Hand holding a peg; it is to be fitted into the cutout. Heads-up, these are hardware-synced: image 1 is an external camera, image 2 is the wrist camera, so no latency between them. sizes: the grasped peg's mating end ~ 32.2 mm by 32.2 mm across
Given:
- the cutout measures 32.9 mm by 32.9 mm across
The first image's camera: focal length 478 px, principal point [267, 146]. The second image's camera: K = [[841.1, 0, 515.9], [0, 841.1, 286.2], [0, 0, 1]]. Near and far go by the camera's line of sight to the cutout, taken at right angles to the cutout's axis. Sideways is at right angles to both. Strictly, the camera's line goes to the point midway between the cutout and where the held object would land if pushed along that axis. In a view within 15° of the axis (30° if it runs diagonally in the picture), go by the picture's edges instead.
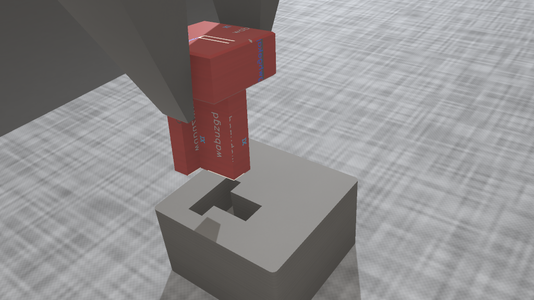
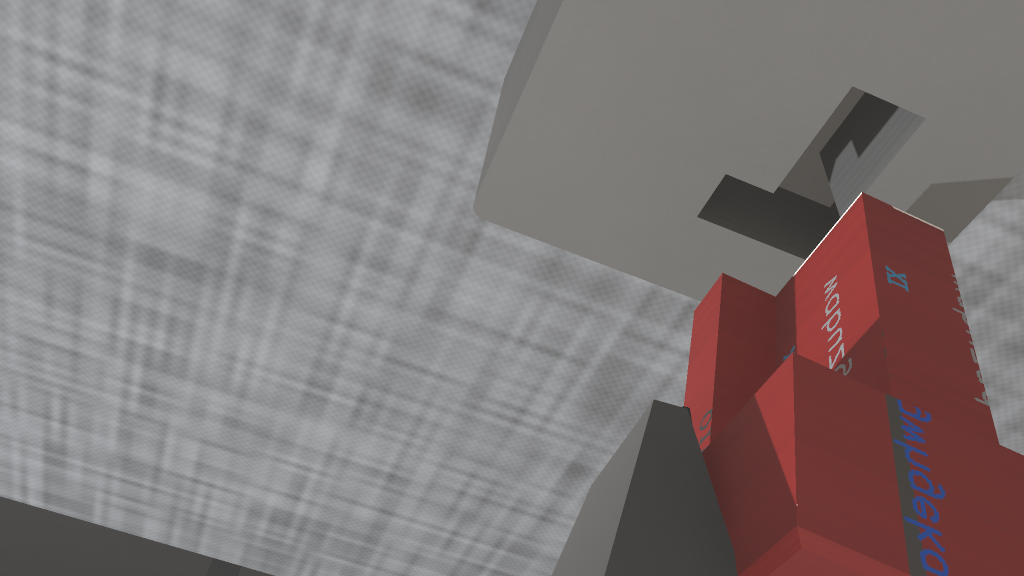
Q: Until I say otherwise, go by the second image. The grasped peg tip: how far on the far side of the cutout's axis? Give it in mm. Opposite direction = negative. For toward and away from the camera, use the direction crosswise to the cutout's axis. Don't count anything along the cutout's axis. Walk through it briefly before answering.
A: The second image: tip at [836, 285], cutout at [828, 180]
The first image: tip at [218, 166], cutout at [230, 202]
Let g be the gap along the axis, d the offset away from the second image's camera, and s the offset to the right in the second image
s ≈ -3.6 mm
In the second image it looks 16.0 mm out along the axis: 0.58 g + 0.81 d + 0.02 s = 16.0
In the first image it looks 19.9 mm out along the axis: 0.76 g - 0.01 d - 0.65 s = 19.9
Solving: g = 23.1 mm, d = 3.3 mm
So: 3.3
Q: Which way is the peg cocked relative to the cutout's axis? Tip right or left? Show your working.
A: Tip at [836, 285]
30 mm back along its center line: [849, 430]
If it were straight, that would be at [879, 436]
The difference has a component of 27.3 px left
At about 8.22 px/mm, that's 27.3 / 8.22 = 3.3 mm
Its rear end leans asin(3.3 / 30) = 6° that way, so its tip points right
So: right
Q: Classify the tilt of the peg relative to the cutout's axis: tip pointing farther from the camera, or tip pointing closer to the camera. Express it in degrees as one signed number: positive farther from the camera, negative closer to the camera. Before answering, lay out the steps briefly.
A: If it were straight, the peg would be seen about 42° from end-on
It's seen about 39° from end-on
Its rear end leans 42 - 39 = 3° closer to the camera, so its tip points farther from the camera
So: 3
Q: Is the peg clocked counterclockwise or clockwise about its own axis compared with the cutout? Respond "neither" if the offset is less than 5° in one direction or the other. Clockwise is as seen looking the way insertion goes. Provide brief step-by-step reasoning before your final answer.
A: Across its tip, its midline runs from [743, 243] to [927, 327]
Matched to the cutout, that would run from [745, 242] to [926, 328]
So it's rolled about 1° counterclockwise
So: neither
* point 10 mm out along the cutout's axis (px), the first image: [228, 188]
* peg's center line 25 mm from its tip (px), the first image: [214, 123]
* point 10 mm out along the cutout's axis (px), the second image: [839, 214]
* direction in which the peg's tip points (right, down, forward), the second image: [0.23, -0.62, 0.75]
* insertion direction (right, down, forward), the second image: [0.10, -0.65, 0.76]
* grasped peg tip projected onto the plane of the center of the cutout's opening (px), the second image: [812, 200]
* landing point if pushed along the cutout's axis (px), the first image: [224, 199]
